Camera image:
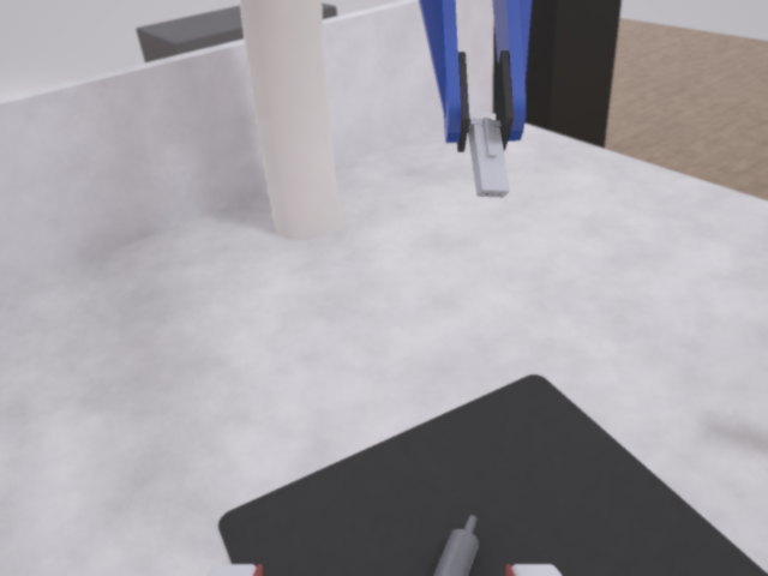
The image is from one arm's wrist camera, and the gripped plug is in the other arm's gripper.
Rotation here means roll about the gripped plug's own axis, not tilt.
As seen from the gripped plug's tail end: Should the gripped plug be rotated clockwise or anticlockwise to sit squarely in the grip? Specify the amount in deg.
18 degrees clockwise

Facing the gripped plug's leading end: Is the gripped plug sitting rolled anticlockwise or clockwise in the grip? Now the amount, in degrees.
18 degrees clockwise

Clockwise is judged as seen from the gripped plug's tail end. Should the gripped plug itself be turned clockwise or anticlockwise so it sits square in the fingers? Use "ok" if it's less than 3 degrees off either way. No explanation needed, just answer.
Clockwise
